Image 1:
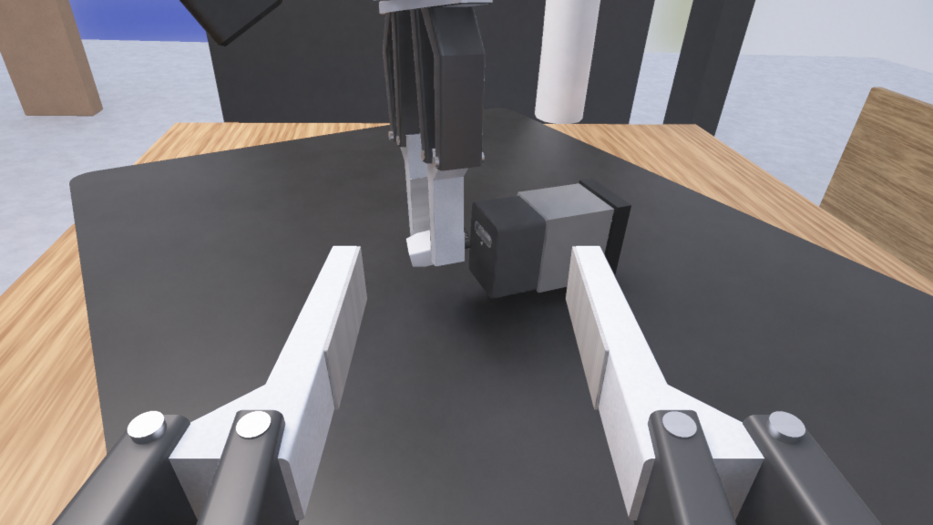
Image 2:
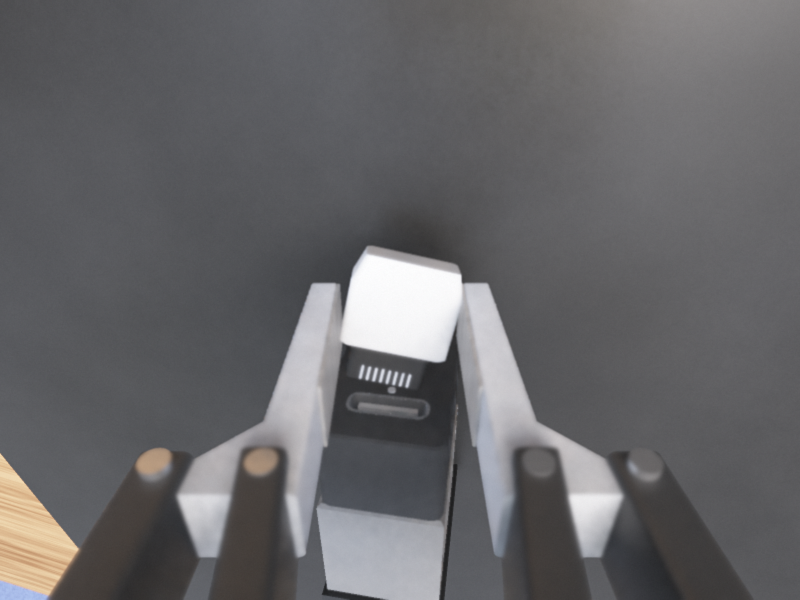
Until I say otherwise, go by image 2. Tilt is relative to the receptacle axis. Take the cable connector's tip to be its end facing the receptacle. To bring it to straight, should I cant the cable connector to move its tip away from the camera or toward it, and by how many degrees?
Tip away from the camera, 11°
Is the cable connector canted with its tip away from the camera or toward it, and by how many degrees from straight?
Tip toward the camera, 11°
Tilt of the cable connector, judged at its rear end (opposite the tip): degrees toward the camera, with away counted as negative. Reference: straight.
-11°
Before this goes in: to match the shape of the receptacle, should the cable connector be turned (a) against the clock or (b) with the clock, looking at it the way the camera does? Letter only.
b
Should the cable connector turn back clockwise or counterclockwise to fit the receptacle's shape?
clockwise
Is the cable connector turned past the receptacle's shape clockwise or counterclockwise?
counterclockwise
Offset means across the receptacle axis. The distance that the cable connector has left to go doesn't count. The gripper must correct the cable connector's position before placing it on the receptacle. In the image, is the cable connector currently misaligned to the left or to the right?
To the left
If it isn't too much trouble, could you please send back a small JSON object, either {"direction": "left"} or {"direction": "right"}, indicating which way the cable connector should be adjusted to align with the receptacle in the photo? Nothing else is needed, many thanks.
{"direction": "right"}
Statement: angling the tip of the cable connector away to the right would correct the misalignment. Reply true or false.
true
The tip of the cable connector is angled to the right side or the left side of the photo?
It is angled to the left side.
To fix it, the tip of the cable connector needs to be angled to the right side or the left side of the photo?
It needs to be angled to the right side.
